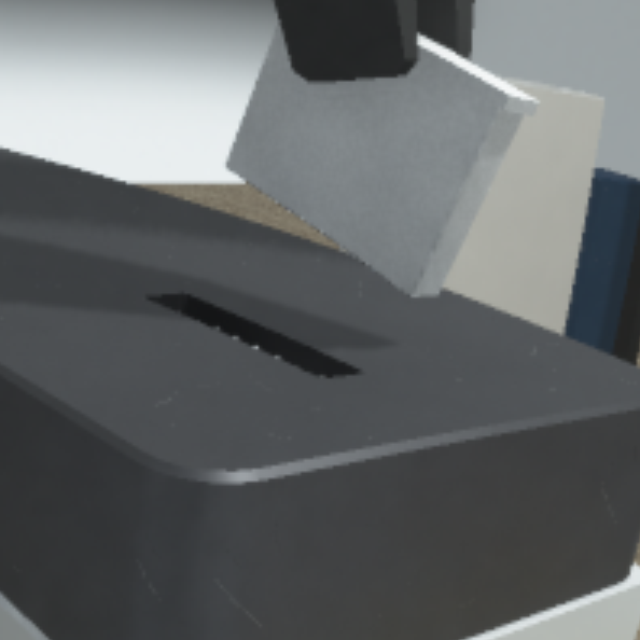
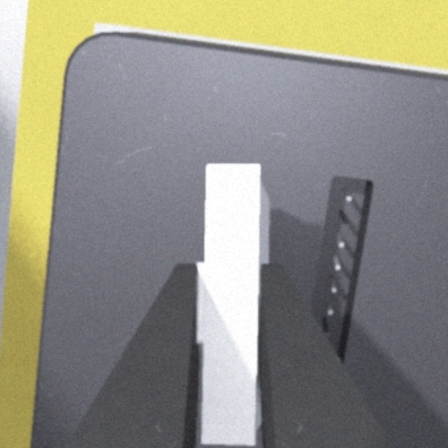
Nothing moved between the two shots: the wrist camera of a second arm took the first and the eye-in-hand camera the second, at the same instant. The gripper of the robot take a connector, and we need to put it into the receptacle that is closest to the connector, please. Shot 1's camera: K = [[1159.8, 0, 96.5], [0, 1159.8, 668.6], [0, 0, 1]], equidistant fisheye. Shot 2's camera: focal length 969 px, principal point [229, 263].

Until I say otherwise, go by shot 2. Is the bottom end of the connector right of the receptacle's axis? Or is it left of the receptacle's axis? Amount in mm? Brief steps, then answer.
Leading end at [247, 306], receptacle at [336, 280]
Gap along the axis ≈ 12.7 mm
Pushed straight in, it lands at [249, 287]
Its miss has a component of 86.9 px left
Scale that way ≈ 5.61 px/mm
Offset = 86.9 / 5.61 = 15.5 mm
=> Left, 15.5 mm
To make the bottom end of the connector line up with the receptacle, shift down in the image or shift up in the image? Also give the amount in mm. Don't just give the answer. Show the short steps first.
Leading end at [247, 306], receptacle at [336, 280]
Gap along the axis ≈ 12.7 mm
Pushed straight in, it lands at [249, 287]
Its miss has a component of 7.5 px down in the image
Scale that way ≈ 5.43 px/mm
Offset = 7.5 / 5.43 = 1.4 mm
=> Up, 1.4 mm
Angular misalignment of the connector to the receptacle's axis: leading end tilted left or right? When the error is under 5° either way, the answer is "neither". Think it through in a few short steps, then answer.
Leading end at [247, 306]
20 mm back along its center line: [236, 304]
If it were straight, that would be at [244, 344]
The difference has a component of 7.9 px left
At about 6.85 px/mm, that's 7.9 / 6.85 = 1.2 mm
Its tail end leans asin(1.2 / 20) = 3° that way, so its leading end points right
=> neither
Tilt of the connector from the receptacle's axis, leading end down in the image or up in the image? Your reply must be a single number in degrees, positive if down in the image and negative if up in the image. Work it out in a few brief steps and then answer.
Leading end at [247, 306]
20 mm back along its center line: [236, 304]
If it were straight, that would be at [244, 344]
The difference has a component of 37.6 px up in the image
At about 6.57 px/mm, that's 37.6 / 6.57 = 5.7 mm
Its tail end leans asin(5.7 / 20) = 17° that way, so its leading end points down in the image
=> 17
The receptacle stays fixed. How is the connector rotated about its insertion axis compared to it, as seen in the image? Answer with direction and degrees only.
counterclockwise 8 degrees
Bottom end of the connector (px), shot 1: [326, 227]
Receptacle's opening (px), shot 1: [246, 330]
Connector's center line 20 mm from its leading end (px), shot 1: [382, 96]
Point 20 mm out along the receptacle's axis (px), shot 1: [261, 179]
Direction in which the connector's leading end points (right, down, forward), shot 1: [-0.28, 0.69, 0.67]
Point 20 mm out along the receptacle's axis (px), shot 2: [344, 312]
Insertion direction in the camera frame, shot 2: [0.04, -0.23, 0.97]
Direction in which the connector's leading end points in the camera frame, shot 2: [0.10, 0.06, 0.99]
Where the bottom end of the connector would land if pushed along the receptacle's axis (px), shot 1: [315, 315]
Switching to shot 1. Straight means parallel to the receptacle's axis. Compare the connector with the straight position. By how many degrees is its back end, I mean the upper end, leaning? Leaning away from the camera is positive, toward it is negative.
-8°
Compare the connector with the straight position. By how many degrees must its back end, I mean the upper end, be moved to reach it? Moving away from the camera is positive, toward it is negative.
+8°
